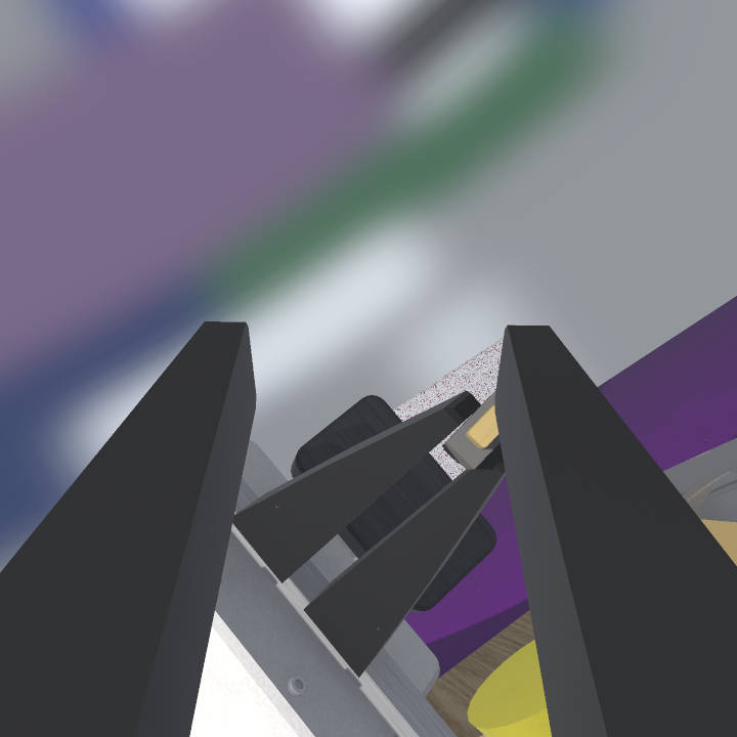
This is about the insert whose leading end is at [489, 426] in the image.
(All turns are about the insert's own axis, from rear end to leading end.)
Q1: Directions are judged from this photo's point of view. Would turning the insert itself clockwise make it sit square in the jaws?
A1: Yes
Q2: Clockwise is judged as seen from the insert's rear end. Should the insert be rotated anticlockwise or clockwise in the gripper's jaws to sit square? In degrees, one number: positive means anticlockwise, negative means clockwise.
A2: 4
